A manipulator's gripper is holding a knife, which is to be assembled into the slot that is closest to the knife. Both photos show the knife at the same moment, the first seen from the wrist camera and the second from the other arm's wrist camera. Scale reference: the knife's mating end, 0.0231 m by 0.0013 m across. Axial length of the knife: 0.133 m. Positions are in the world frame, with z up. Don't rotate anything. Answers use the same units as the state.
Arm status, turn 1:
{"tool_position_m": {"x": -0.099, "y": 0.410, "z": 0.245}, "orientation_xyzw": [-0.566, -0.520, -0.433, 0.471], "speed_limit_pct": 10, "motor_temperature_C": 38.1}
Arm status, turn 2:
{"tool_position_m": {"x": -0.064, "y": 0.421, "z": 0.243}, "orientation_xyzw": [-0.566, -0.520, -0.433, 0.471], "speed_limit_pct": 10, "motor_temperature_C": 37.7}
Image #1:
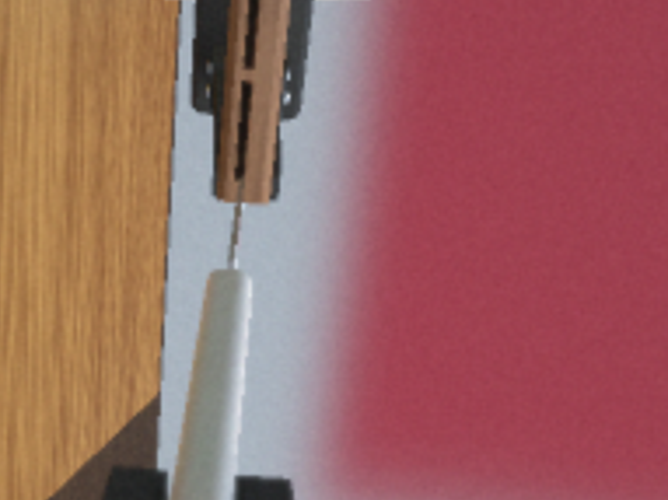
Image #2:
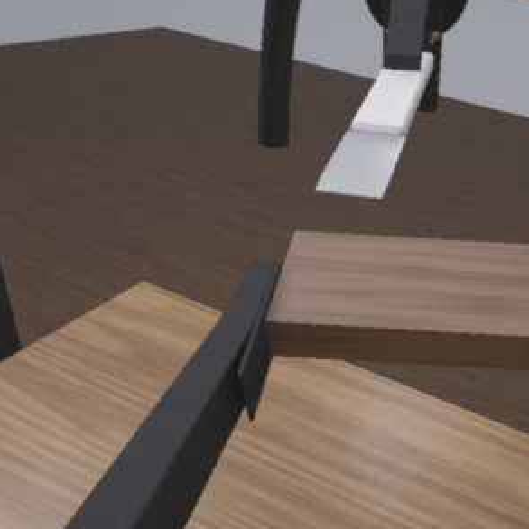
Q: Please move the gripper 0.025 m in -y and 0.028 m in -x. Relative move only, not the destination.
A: {"x": -0.028, "y": -0.025, "z": 0.000}
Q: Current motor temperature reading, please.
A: 37.7 C
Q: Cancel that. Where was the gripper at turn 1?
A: {"x": -0.099, "y": 0.410, "z": 0.245}
